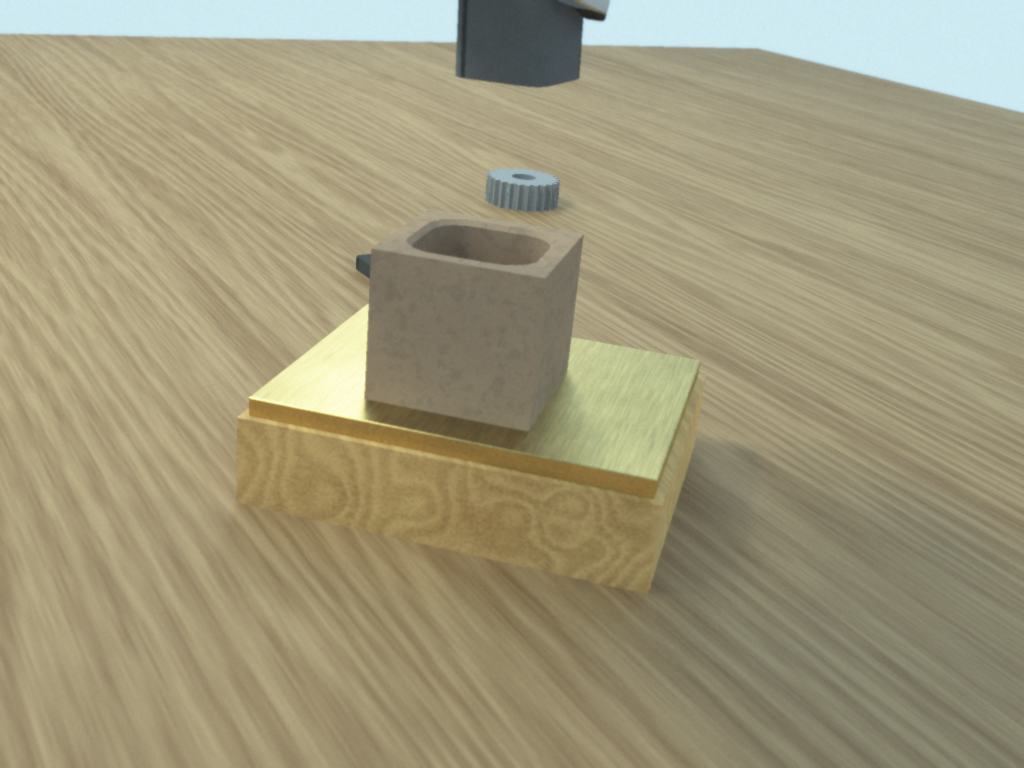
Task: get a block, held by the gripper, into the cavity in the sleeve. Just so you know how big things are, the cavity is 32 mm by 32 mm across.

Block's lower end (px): [517, 77]
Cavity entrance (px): [482, 240]
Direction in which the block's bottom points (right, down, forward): [-0.05, 0.92, 0.38]
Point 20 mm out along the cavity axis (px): [489, 163]
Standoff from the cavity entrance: 42.7 mm
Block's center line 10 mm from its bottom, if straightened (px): [522, 33]
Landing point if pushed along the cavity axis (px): [501, 252]

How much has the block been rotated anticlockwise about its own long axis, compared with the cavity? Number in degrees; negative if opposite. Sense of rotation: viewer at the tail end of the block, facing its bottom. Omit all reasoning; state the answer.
-12

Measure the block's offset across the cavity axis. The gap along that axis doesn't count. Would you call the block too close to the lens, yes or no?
Yes

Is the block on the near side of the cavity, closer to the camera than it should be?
Yes

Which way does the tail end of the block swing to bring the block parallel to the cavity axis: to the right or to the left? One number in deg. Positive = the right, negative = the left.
+2

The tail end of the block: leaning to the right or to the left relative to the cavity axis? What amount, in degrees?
2° left

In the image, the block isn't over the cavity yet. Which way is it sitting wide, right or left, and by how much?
Right, 5.0 mm

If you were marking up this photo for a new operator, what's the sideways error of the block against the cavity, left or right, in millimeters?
Right, 5.0 mm

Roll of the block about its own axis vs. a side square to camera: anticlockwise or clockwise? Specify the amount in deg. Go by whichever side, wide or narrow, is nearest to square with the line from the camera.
27° clockwise
